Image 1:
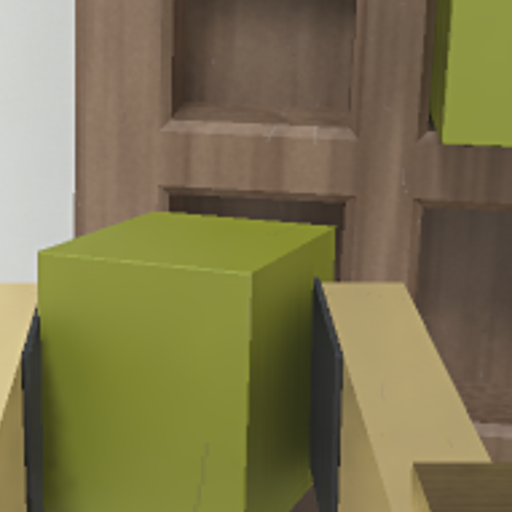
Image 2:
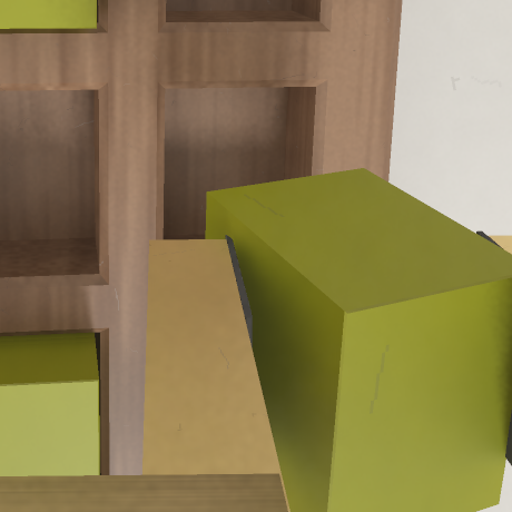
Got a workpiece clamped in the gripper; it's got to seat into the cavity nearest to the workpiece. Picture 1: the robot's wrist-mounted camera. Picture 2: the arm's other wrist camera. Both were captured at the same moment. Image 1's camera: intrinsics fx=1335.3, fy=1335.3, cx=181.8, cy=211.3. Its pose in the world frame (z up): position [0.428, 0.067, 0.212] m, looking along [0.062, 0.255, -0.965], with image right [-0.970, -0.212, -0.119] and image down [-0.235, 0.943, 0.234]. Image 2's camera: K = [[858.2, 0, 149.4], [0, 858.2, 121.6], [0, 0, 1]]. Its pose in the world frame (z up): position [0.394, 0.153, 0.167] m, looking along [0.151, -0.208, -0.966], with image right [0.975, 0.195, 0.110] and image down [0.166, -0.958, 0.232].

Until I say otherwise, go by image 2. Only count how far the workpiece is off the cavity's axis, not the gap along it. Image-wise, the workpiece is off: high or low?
Low

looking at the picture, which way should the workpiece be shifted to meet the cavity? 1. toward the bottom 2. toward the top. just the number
2

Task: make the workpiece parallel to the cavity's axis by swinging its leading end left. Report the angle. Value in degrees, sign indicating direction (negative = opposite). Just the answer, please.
-15

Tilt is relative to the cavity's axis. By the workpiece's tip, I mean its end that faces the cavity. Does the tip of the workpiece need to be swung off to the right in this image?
Yes.

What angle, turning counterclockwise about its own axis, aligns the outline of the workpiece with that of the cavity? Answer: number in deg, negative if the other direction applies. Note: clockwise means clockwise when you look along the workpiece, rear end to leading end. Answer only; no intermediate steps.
-1

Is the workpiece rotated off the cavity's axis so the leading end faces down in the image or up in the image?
Up

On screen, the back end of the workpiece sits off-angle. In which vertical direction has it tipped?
Down

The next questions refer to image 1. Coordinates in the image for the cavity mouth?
[251, 307]

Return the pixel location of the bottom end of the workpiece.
[239, 338]

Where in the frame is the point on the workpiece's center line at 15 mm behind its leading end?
[189, 372]

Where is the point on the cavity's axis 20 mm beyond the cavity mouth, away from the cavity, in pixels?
[239, 360]

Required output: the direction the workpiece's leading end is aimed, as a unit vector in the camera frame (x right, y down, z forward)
[0.37, -0.14, 0.92]

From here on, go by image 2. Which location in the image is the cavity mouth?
[240, 183]

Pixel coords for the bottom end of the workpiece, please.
[281, 281]

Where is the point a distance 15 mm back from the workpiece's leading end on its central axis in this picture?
[352, 346]

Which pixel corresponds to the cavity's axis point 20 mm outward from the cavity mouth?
[273, 231]

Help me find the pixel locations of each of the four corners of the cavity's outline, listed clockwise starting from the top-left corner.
[166, 90], [318, 88], [308, 269], [163, 274]

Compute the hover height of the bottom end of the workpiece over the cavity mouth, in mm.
25.1 mm

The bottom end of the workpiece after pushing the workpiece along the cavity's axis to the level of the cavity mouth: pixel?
[237, 211]

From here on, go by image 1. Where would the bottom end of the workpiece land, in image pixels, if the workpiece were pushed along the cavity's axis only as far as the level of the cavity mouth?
[254, 274]

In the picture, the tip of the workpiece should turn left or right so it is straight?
left

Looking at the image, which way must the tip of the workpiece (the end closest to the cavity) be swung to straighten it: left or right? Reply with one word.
left
